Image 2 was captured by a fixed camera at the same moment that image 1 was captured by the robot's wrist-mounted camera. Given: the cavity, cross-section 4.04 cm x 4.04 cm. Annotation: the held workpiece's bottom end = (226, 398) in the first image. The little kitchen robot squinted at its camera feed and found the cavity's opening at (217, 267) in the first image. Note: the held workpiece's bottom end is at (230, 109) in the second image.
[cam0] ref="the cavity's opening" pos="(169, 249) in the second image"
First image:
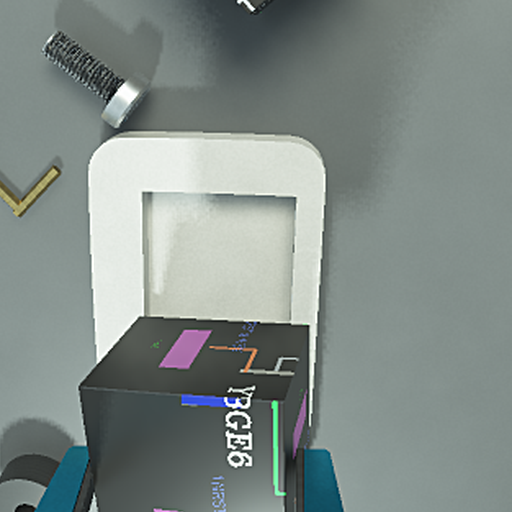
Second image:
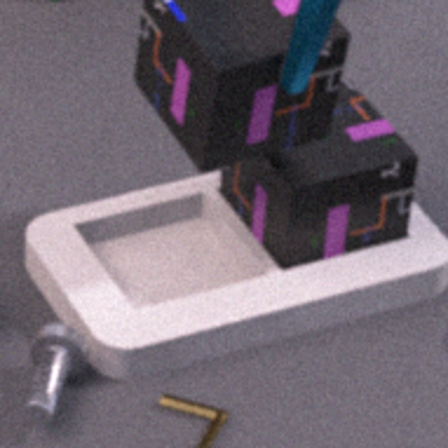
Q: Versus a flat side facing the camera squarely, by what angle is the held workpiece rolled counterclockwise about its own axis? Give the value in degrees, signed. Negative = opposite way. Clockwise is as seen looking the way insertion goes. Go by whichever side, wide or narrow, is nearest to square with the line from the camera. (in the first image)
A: 25
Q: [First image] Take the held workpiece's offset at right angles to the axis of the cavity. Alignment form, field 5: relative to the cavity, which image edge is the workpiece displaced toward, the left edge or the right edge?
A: Right edge
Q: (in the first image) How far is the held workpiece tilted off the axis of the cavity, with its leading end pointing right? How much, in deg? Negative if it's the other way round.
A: 8
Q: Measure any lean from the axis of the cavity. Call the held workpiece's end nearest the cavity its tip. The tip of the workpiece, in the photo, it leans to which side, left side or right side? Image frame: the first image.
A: right
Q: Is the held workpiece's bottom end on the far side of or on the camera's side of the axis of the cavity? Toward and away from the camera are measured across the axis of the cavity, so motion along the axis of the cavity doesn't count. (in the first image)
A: far side
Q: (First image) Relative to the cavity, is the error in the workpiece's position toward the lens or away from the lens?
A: Away from the lens
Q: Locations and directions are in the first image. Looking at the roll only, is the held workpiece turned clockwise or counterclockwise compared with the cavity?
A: counterclockwise
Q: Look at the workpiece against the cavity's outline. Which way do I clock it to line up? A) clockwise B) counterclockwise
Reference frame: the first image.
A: A
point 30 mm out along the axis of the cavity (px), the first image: (205, 309)
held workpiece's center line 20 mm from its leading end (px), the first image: (205, 442)
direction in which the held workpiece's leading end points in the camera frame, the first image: [0.14, -0.39, 0.91]
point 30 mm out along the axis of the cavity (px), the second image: (175, 159)
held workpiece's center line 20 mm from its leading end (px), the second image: (240, 52)
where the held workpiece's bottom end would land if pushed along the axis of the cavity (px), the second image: (221, 222)
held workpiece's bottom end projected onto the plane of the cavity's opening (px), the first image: (237, 332)
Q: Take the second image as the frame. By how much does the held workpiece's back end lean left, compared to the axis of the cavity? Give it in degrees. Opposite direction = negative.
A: -4
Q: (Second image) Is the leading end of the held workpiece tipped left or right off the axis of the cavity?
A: left
